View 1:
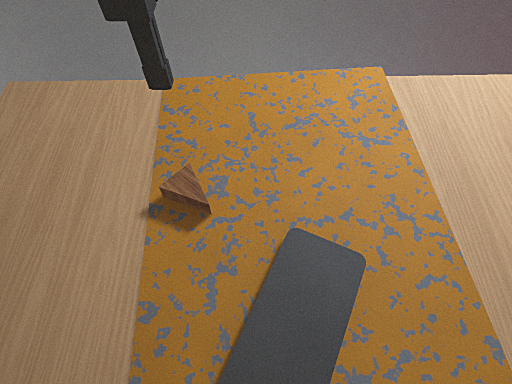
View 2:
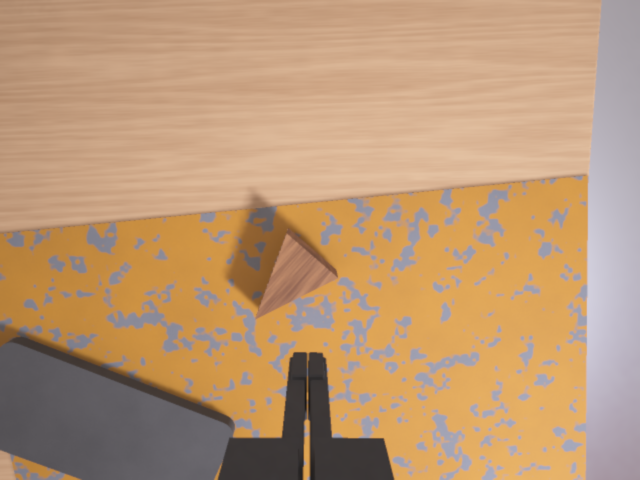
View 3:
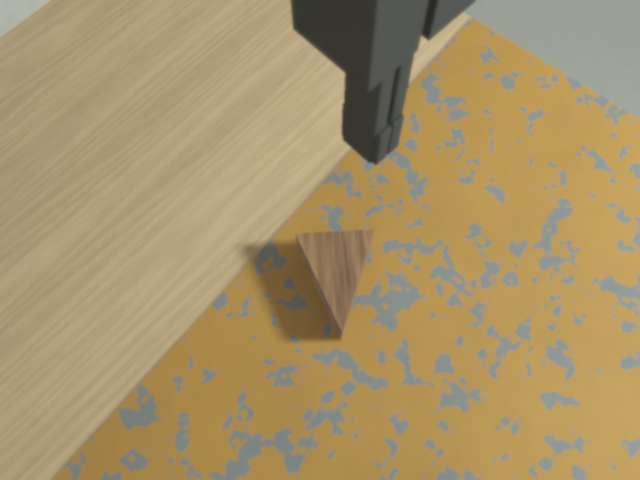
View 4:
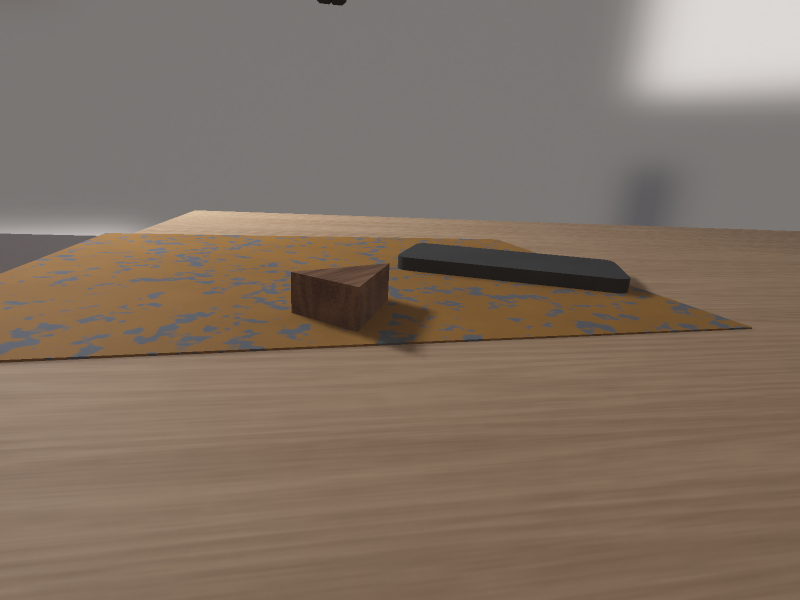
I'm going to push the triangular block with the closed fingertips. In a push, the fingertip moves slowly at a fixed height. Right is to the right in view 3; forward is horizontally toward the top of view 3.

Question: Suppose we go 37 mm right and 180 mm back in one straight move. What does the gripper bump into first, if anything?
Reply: Nothing
